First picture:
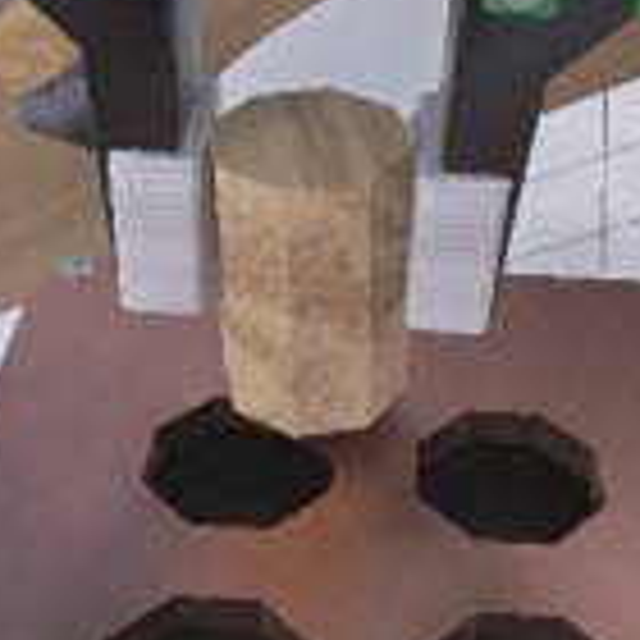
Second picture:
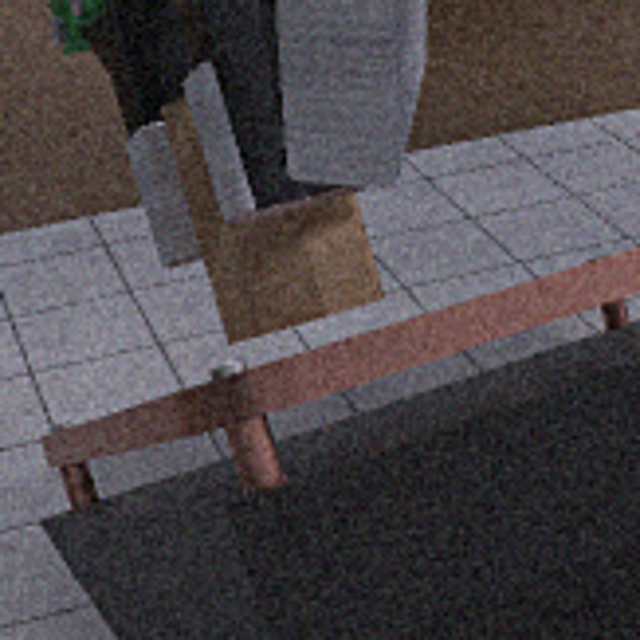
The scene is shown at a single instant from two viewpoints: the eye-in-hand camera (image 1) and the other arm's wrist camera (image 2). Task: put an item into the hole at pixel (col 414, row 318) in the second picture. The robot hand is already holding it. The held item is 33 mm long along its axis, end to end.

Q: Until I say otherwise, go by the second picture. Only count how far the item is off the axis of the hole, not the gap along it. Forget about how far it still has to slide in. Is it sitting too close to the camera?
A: No
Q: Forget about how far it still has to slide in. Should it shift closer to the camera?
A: Yes
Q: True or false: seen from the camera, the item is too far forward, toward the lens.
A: False
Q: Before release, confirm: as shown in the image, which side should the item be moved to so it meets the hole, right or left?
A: Right
